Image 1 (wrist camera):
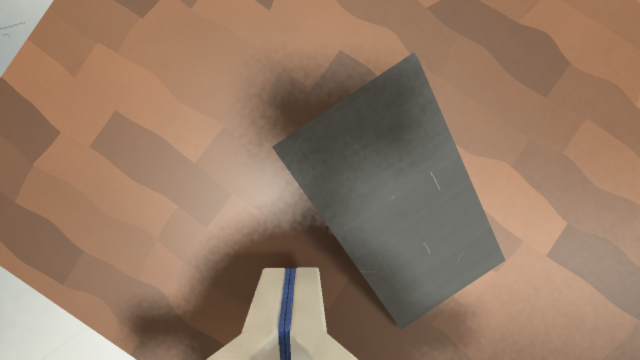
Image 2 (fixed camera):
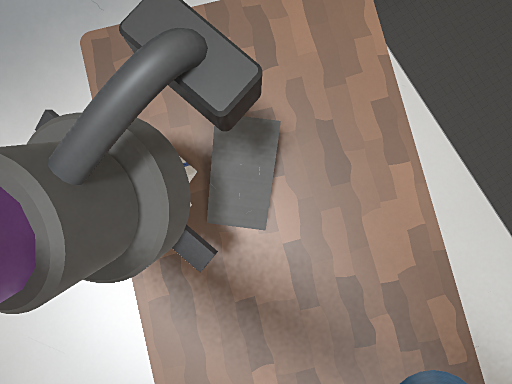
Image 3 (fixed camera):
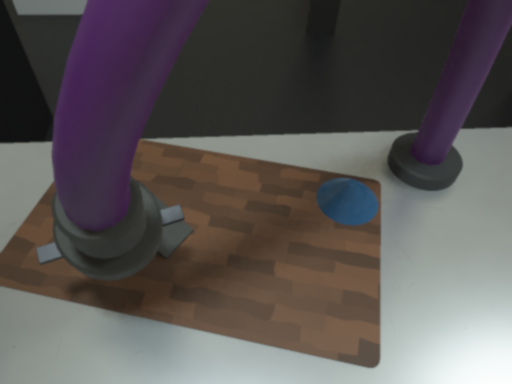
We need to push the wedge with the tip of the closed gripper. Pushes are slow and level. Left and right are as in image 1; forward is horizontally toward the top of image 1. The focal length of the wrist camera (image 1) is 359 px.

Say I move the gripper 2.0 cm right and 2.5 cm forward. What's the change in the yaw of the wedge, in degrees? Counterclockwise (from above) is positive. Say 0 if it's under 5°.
0

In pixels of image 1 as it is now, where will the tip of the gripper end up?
(350, 209)

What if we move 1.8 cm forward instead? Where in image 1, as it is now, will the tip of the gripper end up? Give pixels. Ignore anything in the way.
(291, 230)

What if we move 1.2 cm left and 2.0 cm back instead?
(256, 341)
